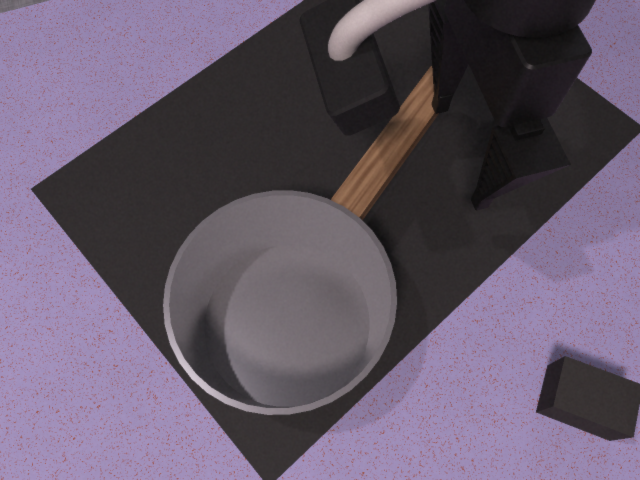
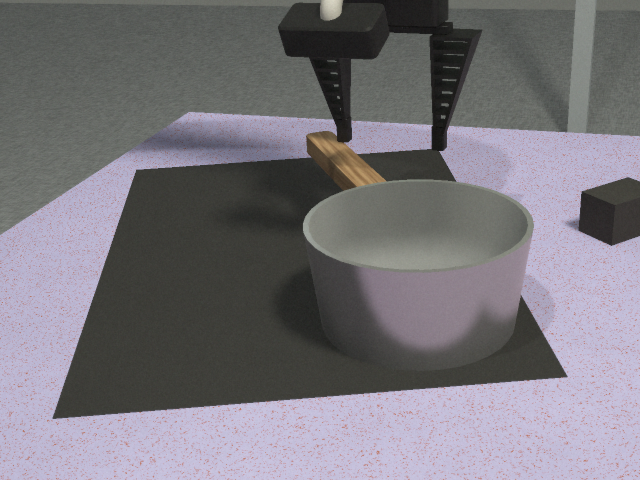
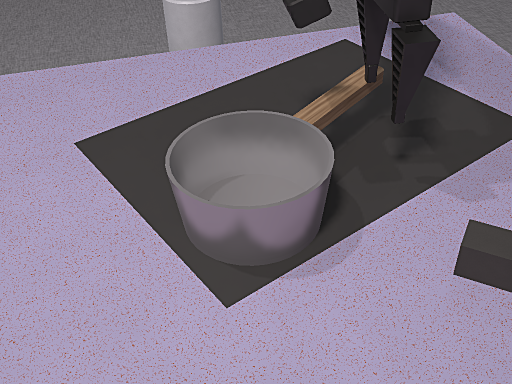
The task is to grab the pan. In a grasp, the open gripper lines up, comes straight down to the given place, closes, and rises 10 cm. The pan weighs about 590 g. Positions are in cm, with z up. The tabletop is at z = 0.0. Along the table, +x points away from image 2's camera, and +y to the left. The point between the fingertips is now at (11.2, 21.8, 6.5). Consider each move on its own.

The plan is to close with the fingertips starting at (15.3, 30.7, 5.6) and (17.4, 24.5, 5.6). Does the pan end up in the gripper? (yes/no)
no

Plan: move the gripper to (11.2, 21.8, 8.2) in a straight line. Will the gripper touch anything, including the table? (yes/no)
no
